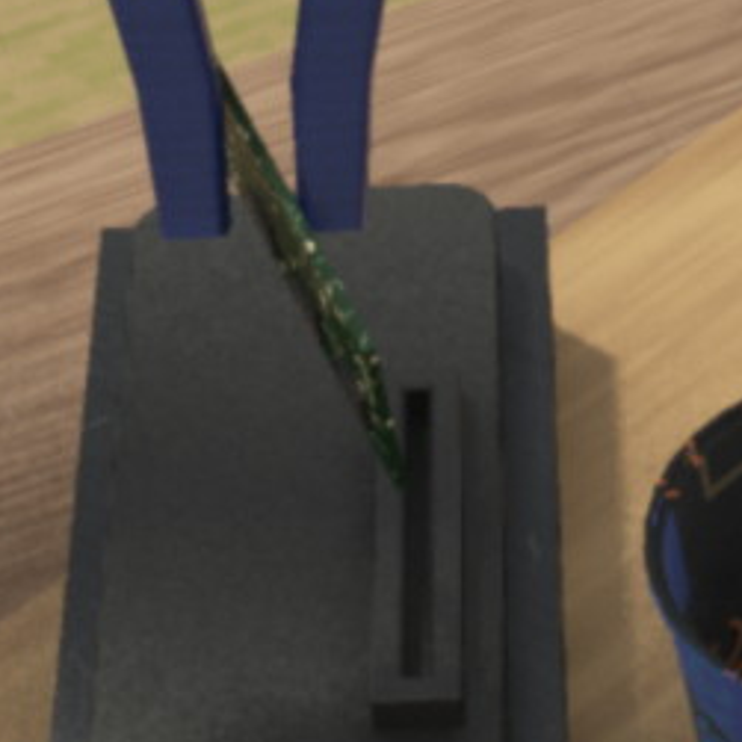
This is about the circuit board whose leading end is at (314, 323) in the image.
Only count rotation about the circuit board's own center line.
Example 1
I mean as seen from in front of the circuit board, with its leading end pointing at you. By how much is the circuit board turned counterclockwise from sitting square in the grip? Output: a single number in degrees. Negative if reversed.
-24
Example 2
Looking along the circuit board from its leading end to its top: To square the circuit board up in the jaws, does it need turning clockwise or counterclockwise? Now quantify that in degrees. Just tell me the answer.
counterclockwise, 24 deg
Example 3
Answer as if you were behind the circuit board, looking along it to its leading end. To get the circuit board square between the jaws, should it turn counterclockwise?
no
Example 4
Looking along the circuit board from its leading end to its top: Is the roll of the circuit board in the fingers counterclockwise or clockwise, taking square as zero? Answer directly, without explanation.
clockwise
